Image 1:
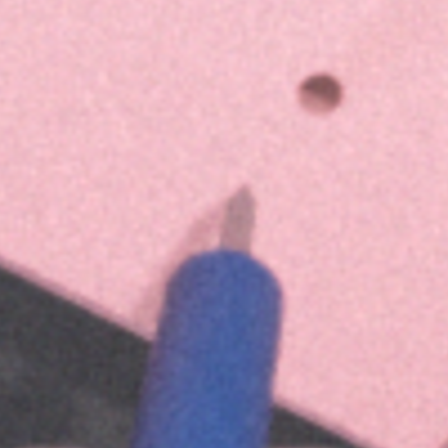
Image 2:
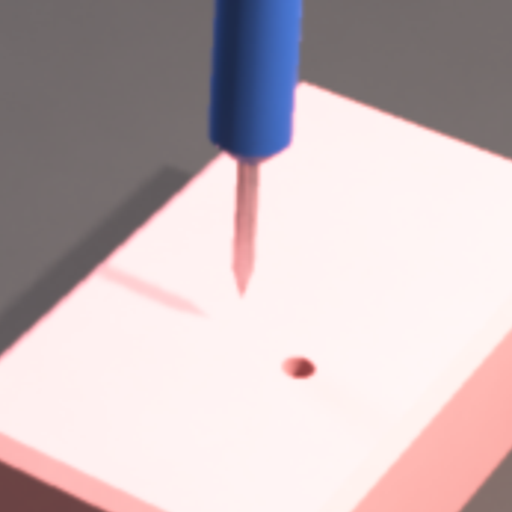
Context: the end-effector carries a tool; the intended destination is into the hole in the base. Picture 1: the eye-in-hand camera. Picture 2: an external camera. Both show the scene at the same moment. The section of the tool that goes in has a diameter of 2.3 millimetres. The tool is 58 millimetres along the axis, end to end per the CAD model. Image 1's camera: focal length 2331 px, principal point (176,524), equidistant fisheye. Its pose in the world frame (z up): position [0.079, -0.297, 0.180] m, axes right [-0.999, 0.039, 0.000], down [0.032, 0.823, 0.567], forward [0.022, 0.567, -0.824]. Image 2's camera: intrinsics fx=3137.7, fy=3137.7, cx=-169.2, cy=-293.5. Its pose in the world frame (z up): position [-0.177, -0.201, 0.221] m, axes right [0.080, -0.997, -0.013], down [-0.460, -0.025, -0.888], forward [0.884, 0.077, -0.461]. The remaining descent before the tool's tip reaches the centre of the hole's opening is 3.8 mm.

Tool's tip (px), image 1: (245,184)
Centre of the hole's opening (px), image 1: (320,94)
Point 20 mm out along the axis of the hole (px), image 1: (335,214)
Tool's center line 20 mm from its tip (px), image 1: (222,314)
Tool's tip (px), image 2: (241,297)
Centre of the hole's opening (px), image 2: (298,367)
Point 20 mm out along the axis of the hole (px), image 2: (309,202)
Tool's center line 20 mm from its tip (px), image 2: (251,121)
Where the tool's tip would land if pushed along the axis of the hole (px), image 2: (239,327)
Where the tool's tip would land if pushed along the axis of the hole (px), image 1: (244,162)

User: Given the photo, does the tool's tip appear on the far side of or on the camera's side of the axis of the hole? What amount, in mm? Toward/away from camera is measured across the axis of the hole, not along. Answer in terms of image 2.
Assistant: 5 mm to the far side

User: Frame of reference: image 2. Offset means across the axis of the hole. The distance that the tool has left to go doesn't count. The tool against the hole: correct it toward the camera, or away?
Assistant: toward the camera

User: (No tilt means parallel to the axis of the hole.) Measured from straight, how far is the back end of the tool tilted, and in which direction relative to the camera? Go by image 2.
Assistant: 6.0°, away from the camera

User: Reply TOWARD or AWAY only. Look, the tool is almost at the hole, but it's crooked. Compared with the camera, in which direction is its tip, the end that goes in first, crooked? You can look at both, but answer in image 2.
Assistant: TOWARD

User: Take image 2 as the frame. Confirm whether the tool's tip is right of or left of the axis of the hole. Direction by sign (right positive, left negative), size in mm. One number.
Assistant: -6

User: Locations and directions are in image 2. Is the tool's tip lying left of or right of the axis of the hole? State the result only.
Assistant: Left

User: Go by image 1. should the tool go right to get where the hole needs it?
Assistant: yes

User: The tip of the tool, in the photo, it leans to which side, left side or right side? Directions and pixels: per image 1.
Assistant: right

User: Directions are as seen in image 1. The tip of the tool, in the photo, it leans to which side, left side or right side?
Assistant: right

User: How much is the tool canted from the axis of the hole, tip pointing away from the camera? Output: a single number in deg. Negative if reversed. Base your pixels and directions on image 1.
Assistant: +0.8
